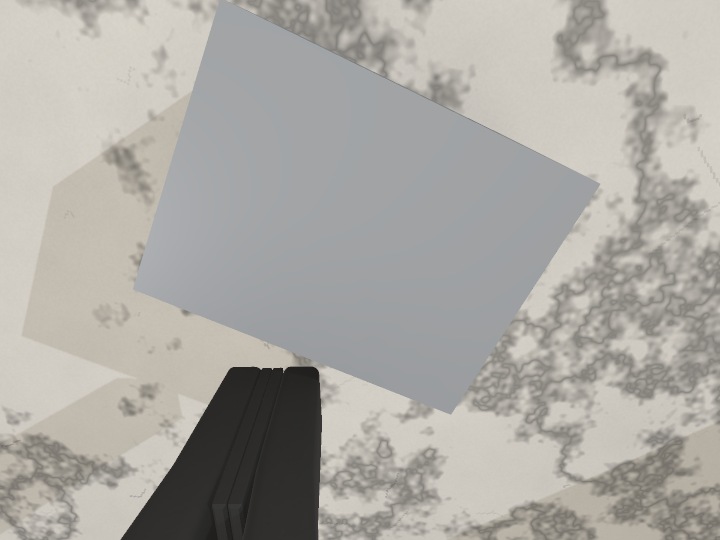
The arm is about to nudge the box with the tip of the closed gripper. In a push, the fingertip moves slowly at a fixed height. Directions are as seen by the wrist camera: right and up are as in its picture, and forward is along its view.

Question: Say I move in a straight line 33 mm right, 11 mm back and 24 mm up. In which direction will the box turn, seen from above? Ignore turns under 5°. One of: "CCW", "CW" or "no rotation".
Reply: CCW

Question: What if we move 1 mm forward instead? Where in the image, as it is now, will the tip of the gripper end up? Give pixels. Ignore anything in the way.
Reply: (276, 397)

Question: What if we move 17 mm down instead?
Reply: (276, 469)

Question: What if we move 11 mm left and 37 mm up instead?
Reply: (229, 239)

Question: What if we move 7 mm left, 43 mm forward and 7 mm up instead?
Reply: (276, 341)

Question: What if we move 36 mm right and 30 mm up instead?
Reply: (431, 267)
